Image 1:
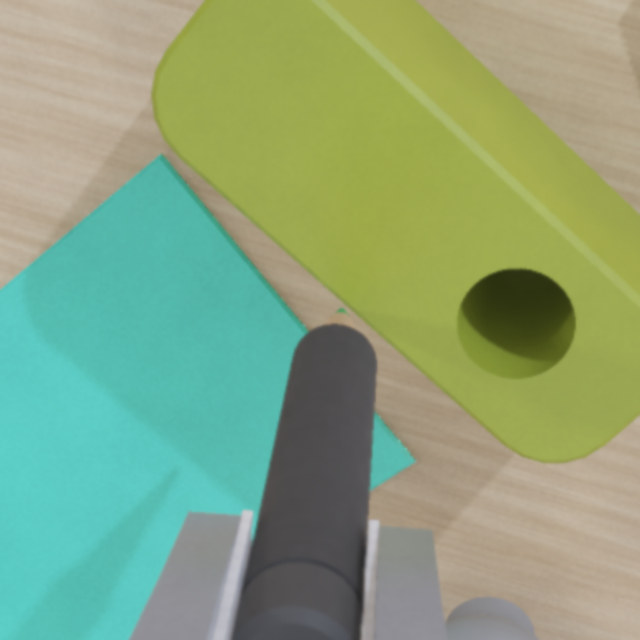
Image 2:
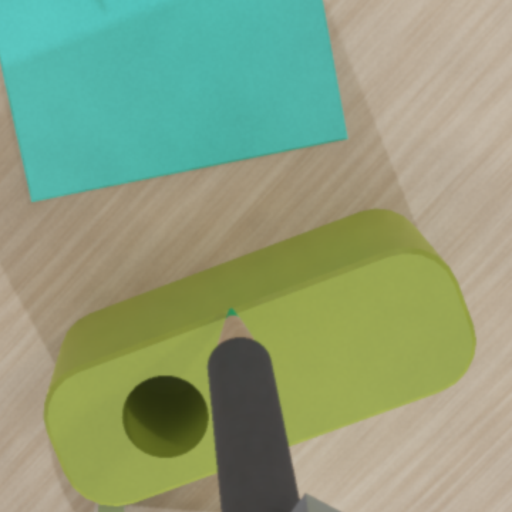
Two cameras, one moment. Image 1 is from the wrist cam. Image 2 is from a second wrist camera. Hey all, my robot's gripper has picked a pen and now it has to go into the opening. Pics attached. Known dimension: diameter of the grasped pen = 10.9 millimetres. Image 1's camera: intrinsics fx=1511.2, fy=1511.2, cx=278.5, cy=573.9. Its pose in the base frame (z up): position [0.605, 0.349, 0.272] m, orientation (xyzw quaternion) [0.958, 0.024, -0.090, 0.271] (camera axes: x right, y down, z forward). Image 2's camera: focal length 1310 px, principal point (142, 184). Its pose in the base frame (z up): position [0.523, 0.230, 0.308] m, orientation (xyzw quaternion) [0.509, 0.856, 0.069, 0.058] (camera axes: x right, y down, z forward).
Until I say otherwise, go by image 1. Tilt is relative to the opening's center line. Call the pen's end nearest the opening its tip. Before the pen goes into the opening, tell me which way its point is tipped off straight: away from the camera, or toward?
Away
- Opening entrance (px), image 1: (515, 324)
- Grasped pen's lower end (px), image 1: (341, 311)
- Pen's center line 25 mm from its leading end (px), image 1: (333, 369)
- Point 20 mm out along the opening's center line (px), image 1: (507, 383)
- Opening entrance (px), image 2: (165, 416)
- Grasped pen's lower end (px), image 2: (231, 310)
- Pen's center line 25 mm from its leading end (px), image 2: (240, 371)
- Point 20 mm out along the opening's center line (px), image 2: (164, 457)
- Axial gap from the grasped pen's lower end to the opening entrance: 1.1 mm
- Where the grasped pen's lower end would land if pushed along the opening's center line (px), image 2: (231, 309)
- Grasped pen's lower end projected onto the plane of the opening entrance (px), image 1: (342, 308)
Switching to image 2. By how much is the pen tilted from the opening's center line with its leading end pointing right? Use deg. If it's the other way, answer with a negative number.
-1
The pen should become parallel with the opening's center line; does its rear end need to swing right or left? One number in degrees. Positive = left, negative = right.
1
